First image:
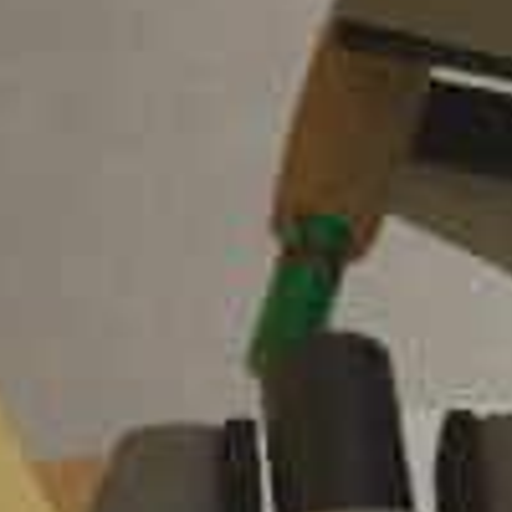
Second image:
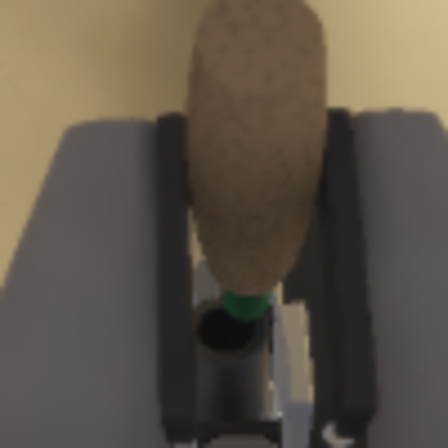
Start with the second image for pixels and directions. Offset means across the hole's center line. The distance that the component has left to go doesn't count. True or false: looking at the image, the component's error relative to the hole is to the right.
True
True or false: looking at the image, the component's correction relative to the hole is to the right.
False
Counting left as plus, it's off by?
-2 mm
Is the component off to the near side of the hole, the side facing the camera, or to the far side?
far
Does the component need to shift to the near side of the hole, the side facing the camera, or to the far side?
near
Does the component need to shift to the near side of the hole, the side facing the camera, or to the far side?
near
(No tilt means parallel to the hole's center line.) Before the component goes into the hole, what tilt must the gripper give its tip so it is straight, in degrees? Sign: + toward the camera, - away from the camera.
+20°
